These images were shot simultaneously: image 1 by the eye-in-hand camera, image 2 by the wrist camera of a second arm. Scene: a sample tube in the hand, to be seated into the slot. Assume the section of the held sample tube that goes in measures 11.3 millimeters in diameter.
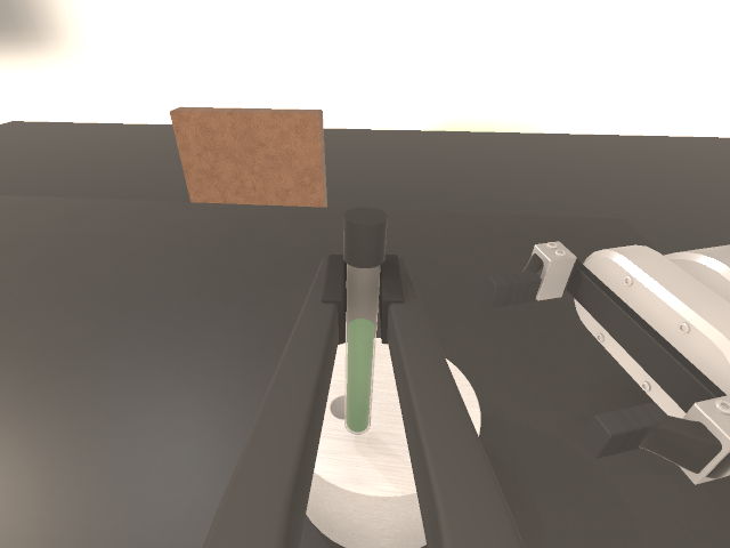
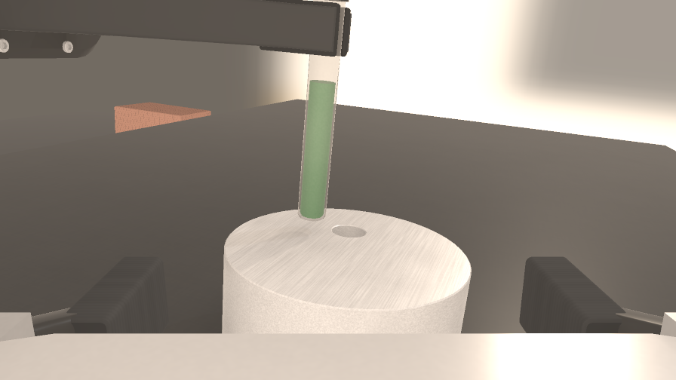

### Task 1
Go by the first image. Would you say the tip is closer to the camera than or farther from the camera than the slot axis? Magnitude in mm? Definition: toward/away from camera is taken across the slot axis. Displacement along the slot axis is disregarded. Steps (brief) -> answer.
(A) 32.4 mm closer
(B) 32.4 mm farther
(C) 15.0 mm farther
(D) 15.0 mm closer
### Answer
The first image: tip at [357, 424], slot at [345, 406]
The second image: tip at [311, 216], slot at [348, 230]
Let g be the gap along the axis, d the offset away from the first image's camera, and s the offset to the right in the first image
s ≈ 5.2 mm
In the first image it looks -7.7 mm out along the axis: 0.65 g + 0.76 d - 0.02 s = -7.7
In the second image it looks 4.3 mm out along the axis: 0.94 g - 0.04 d - 0.35 s = 4.3
Solving: g = 5.9 mm, d = -15.0 mm
So: D
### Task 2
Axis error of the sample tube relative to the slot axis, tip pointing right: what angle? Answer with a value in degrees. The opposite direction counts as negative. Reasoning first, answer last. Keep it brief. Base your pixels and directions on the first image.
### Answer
Tip at [357, 424]
50 mm back along its center line: [361, 333]
If it were straight, that would be at [356, 335]
The difference has a component of 4.8 px right
At about 2.74 px/mm, that's 4.8 / 2.74 = 1.8 mm
Its top leans asin(1.8 / 50) = 2° that way, so its tip points left
So: -2
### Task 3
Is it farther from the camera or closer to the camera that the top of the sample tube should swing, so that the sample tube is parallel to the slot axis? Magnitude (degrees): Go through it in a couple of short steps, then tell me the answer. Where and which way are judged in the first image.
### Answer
Tip at [357, 424]
50 mm back along its center line: [361, 333]
If it were straight, that would be at [356, 335]
The difference has a component of 1.2 px farther from the camera
At about 1.8 px/mm, that's 1.2 / 1.8 = 0.7 mm
Its top leans asin(0.7 / 50) = 1° that way, so its tip points closer to the camera
So: 1° closer
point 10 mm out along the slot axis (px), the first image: [344, 391]
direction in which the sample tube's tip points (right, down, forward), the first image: [-0.04, 0.85, 0.52]
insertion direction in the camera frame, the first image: [0.00, 0.85, 0.53]
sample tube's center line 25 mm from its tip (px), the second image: [316, 156]
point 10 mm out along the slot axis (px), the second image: [351, 207]
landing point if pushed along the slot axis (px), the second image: [310, 229]
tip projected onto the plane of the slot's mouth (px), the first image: [357, 433]
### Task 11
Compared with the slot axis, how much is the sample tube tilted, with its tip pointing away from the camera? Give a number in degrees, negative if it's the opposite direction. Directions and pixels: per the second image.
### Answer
2
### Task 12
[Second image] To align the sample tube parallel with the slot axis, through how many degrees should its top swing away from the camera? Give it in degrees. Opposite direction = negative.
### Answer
2
